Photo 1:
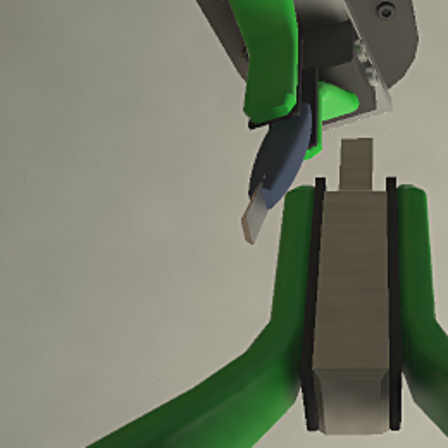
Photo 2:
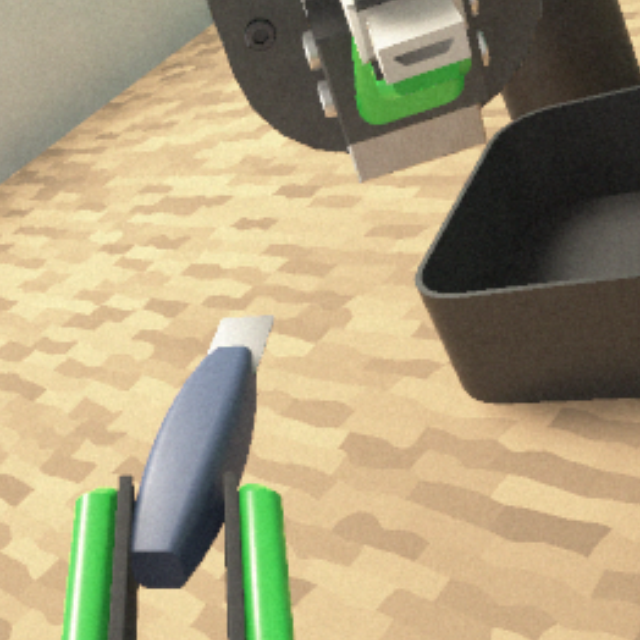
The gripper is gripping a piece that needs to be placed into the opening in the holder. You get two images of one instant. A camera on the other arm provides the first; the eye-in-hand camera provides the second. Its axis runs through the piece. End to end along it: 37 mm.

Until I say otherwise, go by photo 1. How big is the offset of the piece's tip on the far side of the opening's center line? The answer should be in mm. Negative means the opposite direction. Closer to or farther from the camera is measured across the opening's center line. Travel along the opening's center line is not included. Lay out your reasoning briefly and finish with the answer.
Photo 1: tip at [246, 230], opening at [357, 162]
Photo 2: tip at [249, 320], opening at [424, 53]
Let g be the gap along the axis, d the offset away from photo 1's camera, and s the offset to the right in photo 1
s ≈ -14.2 mm
In photo 1 it looks -10.7 mm out along the axis: 0.72 g - 0.69 d - 0.07 s = -10.7
In photo 2 it looks -27.2 mm across the axis (right is positive): -1.0 d + 0.03 s = -27.2
Solving: g = 9.4 mm, d = 26.8 mm
Answer: 26.8
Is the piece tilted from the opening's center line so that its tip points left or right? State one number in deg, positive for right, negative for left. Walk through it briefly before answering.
Tip at [246, 230]
30 mm back along its center line: [292, 129]
If it were straight, that would be at [267, 102]
The difference has a component of 27.8 px right
At about 5.41 px/mm, that's 27.8 / 5.41 = 5.1 mm
Its back end leans asin(5.1 / 30) = 10° that way, so its tip points left
Answer: -10
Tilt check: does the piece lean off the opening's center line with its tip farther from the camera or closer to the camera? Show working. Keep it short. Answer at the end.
Tip at [246, 230]
30 mm back along its center line: [292, 129]
If it were straight, that would be at [267, 102]
The difference has a component of 21.5 px farther from the camera
At about 3.95 px/mm, that's 21.5 / 3.95 = 5.4 mm
Its back end leans asin(5.4 / 30) = 10° that way, so its tip points closer to the camera
Answer: Closer
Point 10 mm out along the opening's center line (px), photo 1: [359, 109]
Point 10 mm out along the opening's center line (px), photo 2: [444, 95]
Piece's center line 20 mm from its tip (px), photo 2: [206, 436]
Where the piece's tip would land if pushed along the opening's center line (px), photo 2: [245, 271]
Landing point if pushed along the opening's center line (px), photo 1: [237, 283]
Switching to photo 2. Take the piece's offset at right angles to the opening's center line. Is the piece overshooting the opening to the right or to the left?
left
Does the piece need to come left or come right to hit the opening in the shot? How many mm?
Right, 23.1 mm
